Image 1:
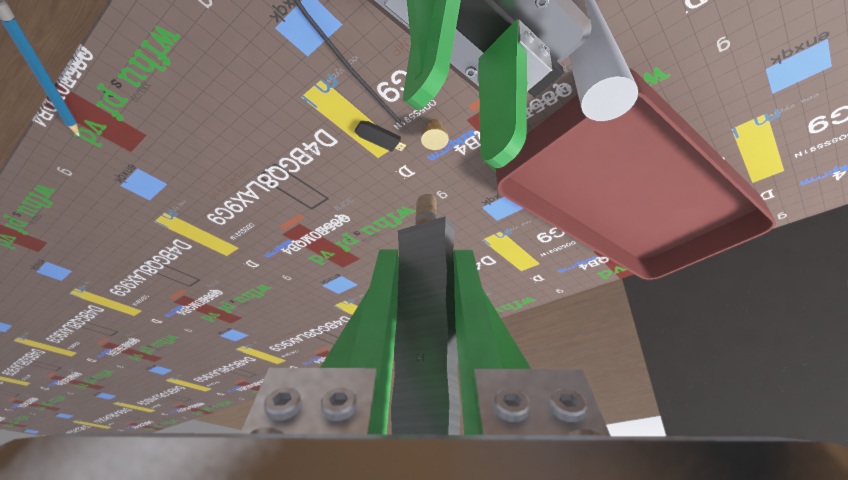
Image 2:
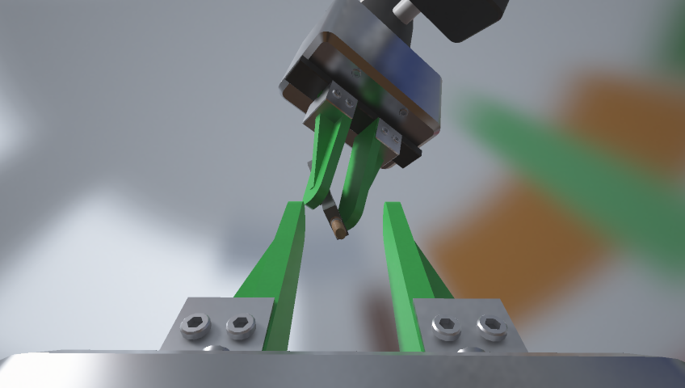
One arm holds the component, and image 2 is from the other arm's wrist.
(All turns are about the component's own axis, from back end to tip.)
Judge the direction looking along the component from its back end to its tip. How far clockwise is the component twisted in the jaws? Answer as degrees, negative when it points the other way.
-30
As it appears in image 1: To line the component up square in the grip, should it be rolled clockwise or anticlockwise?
Clockwise
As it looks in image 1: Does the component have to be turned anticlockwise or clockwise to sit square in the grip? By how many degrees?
30° clockwise
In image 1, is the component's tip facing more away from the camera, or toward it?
Away
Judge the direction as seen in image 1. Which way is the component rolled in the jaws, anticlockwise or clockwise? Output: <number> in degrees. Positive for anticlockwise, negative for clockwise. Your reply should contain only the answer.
+30
